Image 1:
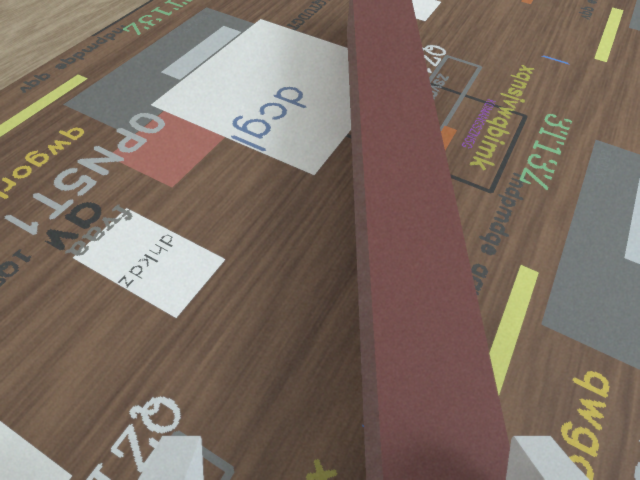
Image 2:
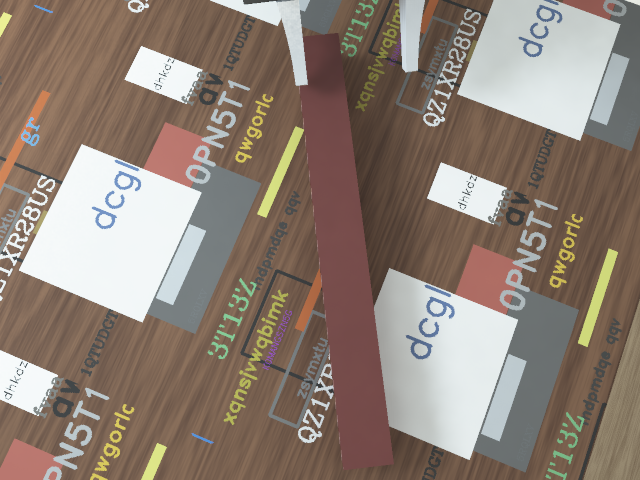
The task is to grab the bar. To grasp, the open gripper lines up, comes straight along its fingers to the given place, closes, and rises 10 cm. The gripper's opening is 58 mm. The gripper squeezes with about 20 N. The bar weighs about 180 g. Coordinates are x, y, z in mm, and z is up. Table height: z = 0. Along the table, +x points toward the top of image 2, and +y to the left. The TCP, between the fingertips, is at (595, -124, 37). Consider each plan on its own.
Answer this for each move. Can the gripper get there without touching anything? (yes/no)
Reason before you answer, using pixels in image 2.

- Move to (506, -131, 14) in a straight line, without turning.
Path of the gripper's tip: (355, 76) to (366, 231)
Height above the table: 37 mm to 14 mm
After 19 mm, a finger hits the bar at (302, 112).
Answer: no

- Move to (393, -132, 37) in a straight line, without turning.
Path of the gripper's tip: (355, 76) to (374, 430)
Height above the table: 37 mm to 37 mm
Nothing is in the way.
Answer: yes

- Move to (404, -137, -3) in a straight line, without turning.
Path of the gripper's tip: (355, 76) to (375, 401)
Height above the table: 37 mm to -3 mm
After 22 mm, a finger hits the bar at (303, 117).
Answer: no
